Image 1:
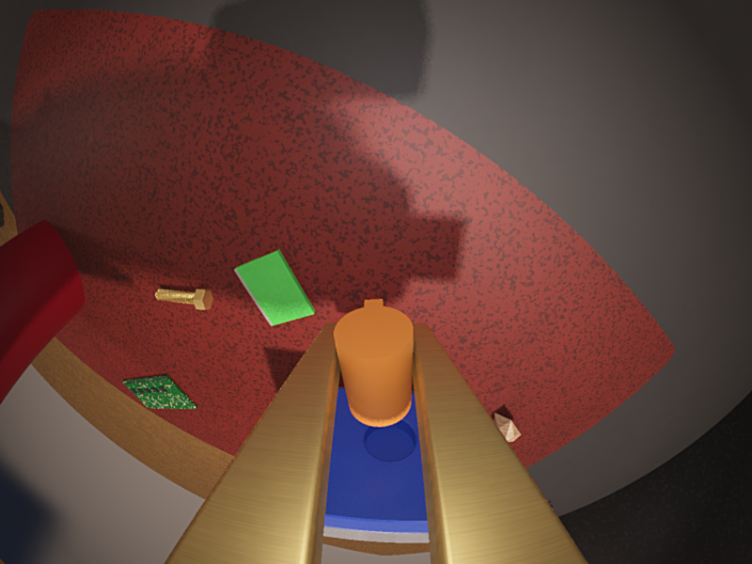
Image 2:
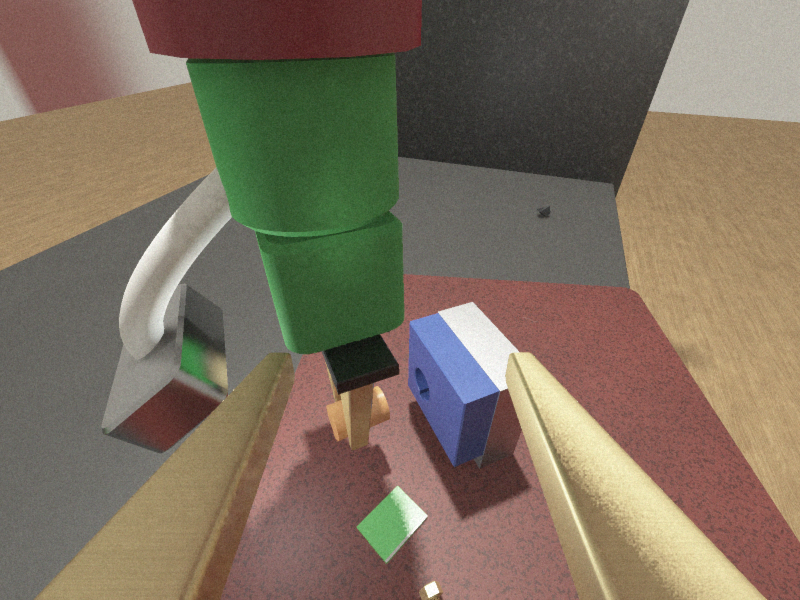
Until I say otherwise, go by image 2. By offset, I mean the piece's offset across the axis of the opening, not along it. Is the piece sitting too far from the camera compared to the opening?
No
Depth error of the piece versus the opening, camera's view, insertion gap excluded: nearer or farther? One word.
nearer
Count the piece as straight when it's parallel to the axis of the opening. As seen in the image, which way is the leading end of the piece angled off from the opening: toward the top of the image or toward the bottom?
top
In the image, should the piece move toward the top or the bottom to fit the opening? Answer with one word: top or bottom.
top
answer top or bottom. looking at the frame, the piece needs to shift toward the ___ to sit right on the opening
top
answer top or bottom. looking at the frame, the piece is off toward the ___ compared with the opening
bottom
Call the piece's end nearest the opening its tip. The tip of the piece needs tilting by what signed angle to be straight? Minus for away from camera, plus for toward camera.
+3°
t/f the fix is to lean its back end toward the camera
false
